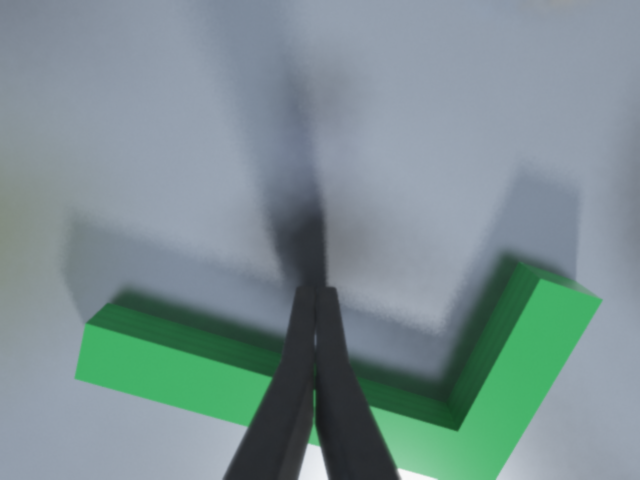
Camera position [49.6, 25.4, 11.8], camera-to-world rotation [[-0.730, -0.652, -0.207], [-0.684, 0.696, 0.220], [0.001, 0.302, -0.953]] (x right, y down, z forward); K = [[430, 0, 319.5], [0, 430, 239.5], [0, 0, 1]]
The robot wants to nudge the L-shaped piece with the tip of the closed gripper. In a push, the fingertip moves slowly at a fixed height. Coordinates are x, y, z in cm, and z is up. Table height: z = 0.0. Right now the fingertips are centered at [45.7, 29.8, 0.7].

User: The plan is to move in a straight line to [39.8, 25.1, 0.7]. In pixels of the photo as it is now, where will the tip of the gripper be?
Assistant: [570, 336]

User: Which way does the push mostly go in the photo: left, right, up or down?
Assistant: right

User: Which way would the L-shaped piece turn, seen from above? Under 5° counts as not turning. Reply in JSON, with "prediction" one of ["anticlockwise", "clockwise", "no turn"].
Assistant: {"prediction": "clockwise"}

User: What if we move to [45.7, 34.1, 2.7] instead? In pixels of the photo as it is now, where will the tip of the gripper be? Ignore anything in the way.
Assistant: [203, 463]
